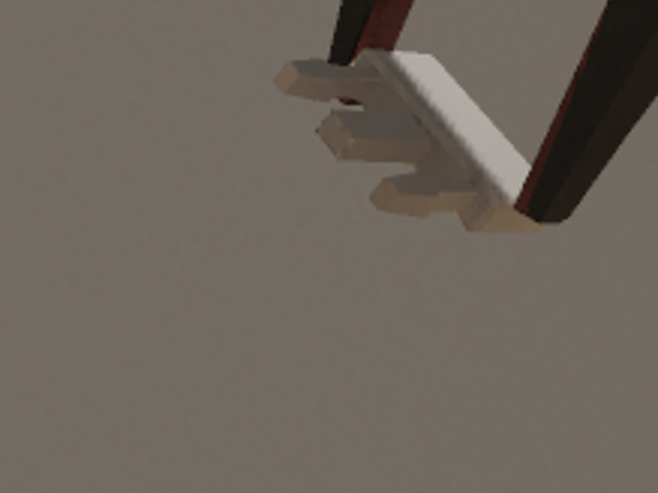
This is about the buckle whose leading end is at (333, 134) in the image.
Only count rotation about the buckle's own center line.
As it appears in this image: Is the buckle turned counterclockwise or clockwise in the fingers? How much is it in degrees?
Clockwise, 17 deg
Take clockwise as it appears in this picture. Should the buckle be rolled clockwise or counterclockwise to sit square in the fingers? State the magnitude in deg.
Counterclockwise, 17 deg
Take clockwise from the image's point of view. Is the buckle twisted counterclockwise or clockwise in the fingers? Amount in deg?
Clockwise, 17 deg
